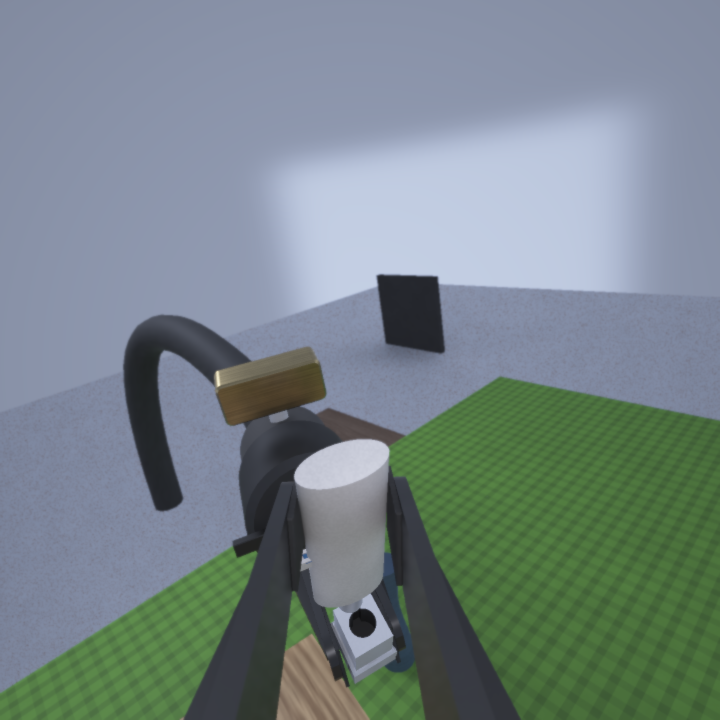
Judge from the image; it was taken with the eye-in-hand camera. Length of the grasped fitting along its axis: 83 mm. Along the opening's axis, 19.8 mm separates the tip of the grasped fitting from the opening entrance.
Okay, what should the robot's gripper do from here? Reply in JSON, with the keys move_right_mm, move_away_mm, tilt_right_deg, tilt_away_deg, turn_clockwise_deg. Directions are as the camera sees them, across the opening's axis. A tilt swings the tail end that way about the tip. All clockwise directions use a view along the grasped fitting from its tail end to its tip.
{"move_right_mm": 4.7, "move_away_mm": -0.8, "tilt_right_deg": 0, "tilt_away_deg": 0, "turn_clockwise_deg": -5}
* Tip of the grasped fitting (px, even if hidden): (349, 599)
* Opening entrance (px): (362, 622)
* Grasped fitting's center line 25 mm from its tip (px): (348, 568)
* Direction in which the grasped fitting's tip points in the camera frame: [0.01, 0.76, 0.65]
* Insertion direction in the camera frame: [0.01, 0.76, 0.65]
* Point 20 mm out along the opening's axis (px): (362, 601)
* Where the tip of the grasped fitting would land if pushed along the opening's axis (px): (350, 621)
